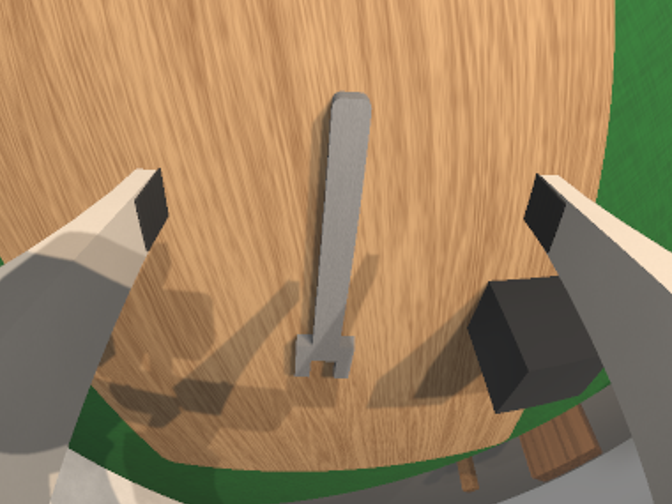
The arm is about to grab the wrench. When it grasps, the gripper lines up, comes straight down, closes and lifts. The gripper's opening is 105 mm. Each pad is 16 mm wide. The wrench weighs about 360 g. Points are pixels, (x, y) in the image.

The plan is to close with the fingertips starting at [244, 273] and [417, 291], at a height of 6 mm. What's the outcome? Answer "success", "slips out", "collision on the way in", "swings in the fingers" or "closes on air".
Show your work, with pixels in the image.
Way in: clear.
The fingers overlap it by 4 mm from their tips.
Width at the pads: 19 mm
Once gripped, the pads press on it head-on.
Weight: about 360 g
Center of mass: [332, 285], 1 mm horizontally from the middle of where it's gripped
The pads can hold that.
Answer: success
